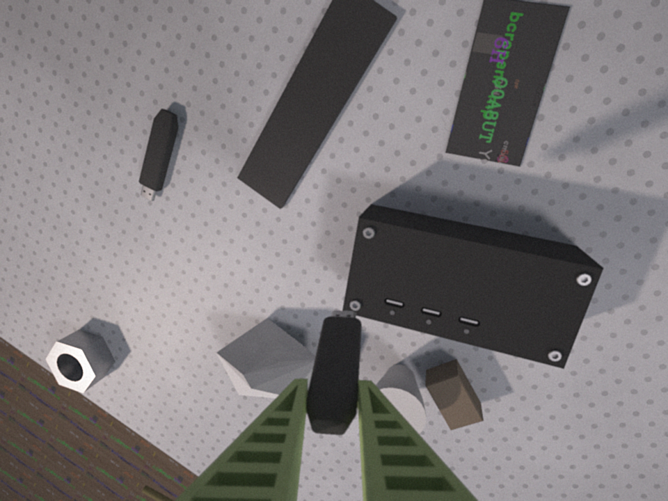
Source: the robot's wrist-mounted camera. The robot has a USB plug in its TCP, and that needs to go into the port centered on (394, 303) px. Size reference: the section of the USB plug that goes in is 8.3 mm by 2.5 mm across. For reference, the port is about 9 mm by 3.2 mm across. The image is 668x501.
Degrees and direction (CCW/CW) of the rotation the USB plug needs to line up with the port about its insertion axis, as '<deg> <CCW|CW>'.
8 CW

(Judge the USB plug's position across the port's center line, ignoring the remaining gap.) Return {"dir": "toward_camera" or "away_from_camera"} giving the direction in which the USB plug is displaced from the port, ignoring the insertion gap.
{"dir": "toward_camera"}

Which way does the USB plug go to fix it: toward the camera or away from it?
Away from the camera, 7.0 mm.

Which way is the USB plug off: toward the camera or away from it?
Toward the camera, 7.0 mm.

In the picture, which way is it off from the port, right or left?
left

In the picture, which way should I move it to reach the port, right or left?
right

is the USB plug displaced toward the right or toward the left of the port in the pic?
toward the left

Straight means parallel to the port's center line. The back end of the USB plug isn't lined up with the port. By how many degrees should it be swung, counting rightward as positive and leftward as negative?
-10°

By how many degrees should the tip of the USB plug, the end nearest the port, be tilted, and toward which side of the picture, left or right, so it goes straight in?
10° to the right

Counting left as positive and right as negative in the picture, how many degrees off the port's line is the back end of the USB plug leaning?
-10°

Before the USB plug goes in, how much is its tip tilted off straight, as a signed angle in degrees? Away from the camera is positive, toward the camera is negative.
-3°
